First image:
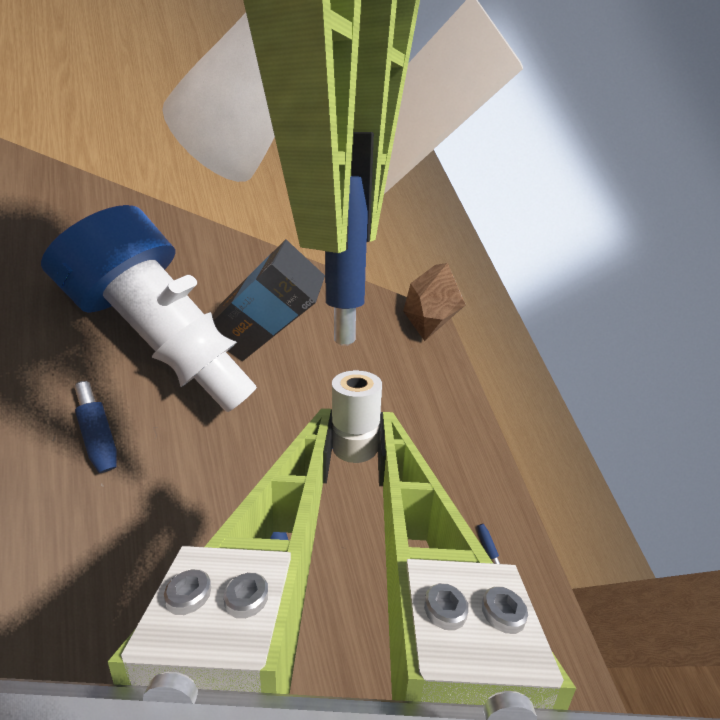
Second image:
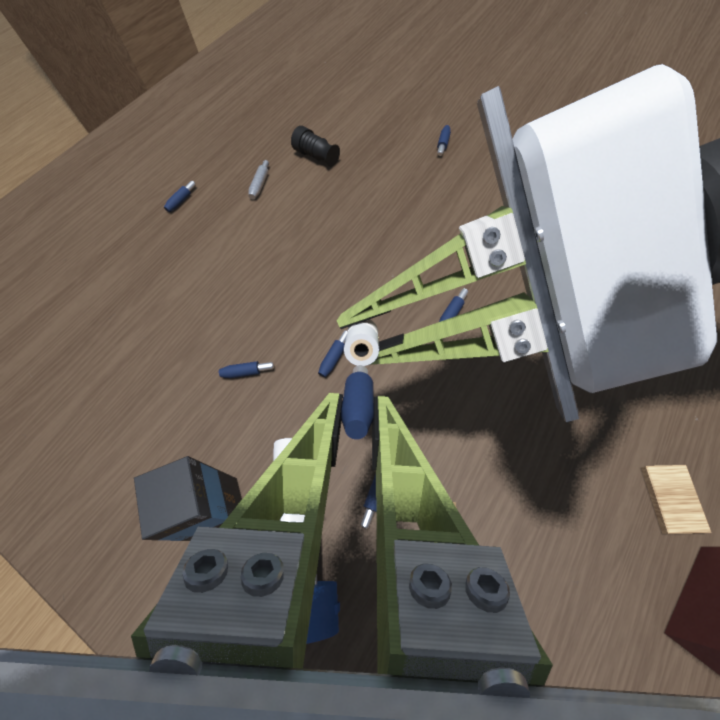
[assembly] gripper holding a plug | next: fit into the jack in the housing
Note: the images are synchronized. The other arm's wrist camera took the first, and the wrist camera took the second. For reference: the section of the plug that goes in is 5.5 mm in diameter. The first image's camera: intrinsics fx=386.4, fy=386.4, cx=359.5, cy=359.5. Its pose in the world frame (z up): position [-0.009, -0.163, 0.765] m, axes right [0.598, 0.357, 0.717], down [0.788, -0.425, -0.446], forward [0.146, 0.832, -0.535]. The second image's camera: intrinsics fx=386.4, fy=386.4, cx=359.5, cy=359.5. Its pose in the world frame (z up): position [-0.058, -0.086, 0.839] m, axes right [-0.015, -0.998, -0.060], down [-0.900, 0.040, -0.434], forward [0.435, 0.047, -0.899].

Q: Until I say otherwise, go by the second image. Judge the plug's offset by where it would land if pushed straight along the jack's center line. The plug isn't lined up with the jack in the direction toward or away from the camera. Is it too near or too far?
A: Too far

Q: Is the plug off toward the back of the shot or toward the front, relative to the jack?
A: Toward the back
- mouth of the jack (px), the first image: (357, 382)
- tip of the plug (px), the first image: (344, 342)
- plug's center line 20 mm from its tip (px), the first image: (345, 265)
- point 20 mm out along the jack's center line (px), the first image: (358, 312)
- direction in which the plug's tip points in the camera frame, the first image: [-0.03, 0.89, 0.46]
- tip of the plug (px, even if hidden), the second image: (360, 371)
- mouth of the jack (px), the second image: (361, 350)
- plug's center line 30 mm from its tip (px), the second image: (357, 413)
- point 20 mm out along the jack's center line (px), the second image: (359, 371)
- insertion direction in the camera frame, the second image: [0.03, -0.39, 0.92]
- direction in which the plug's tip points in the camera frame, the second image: [0.03, -0.39, 0.92]
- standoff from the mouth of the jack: 11.1 mm
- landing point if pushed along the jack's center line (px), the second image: (361, 359)
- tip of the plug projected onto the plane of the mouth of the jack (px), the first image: (344, 379)
